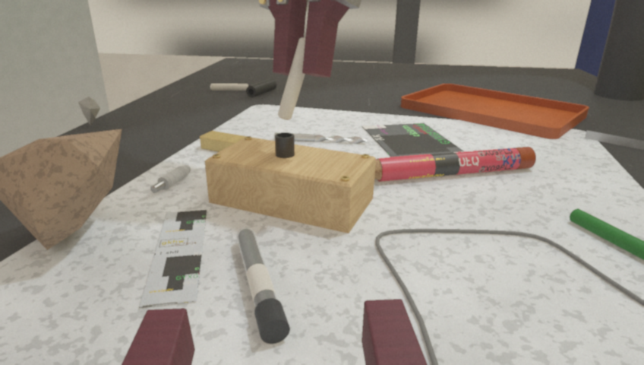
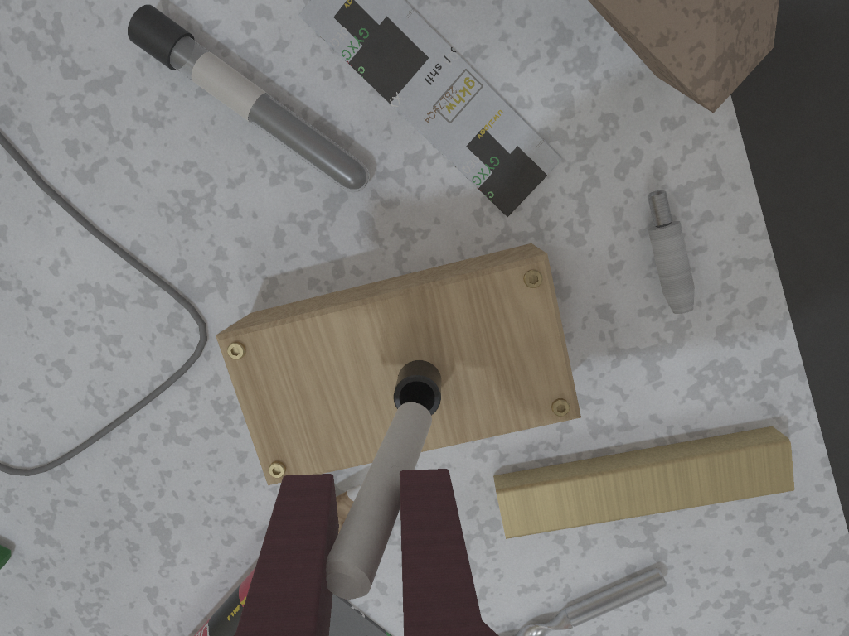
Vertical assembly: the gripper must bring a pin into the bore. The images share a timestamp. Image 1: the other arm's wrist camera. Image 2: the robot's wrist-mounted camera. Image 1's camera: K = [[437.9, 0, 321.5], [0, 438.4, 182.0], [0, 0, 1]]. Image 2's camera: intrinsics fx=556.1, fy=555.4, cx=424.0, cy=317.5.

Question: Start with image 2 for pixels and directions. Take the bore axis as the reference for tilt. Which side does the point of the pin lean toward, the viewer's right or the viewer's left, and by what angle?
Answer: The viewer's right, 10°

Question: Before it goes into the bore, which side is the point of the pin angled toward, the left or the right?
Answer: It's angled toward the right.

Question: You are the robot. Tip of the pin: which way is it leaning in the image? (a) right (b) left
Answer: a

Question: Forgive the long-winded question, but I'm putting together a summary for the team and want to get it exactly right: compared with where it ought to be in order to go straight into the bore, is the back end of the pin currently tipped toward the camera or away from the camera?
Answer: Away

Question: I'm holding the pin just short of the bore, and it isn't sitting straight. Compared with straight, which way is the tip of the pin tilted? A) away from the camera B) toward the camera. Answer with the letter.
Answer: B

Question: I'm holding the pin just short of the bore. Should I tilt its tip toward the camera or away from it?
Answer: Away from the camera.
